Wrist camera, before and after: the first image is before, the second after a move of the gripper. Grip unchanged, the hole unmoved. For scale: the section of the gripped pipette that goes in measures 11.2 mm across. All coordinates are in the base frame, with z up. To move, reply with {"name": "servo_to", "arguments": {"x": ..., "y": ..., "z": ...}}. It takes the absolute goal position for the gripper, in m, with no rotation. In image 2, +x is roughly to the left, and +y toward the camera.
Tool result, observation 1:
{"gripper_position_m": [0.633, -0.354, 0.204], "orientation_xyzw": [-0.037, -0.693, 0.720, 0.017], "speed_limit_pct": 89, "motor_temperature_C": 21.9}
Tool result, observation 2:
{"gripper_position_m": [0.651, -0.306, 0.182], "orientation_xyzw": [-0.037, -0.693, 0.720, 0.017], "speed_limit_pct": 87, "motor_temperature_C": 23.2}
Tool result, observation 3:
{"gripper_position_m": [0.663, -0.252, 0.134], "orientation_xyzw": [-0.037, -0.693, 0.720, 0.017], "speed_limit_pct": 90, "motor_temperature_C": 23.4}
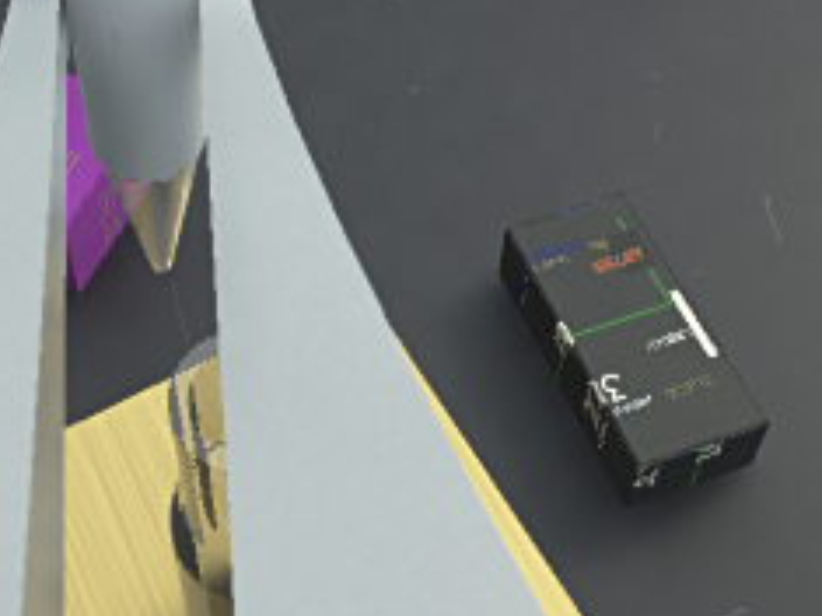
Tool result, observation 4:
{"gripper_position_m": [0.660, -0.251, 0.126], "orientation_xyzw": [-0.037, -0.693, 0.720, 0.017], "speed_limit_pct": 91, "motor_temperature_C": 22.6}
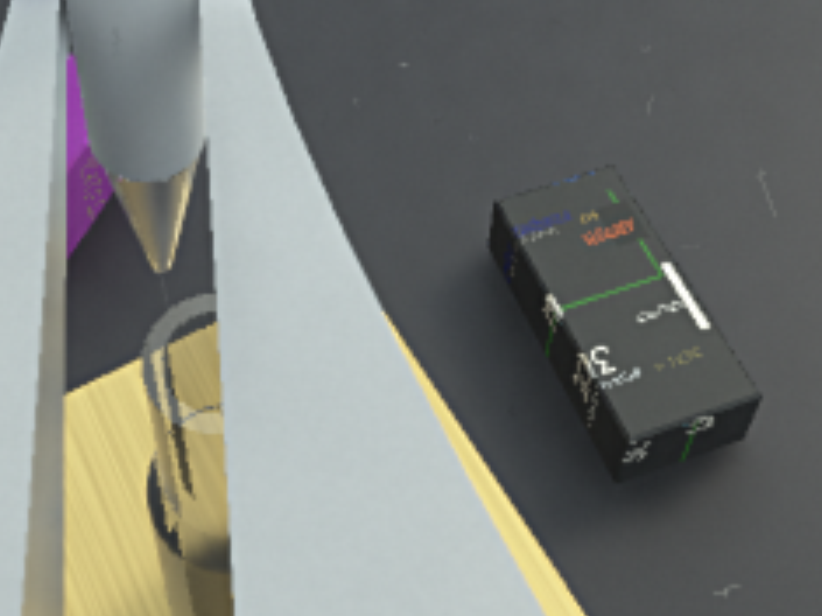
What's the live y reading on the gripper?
-0.251

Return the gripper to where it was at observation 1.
{"name": "servo_to", "arguments": {"x": 0.633, "y": -0.354, "z": 0.204}}
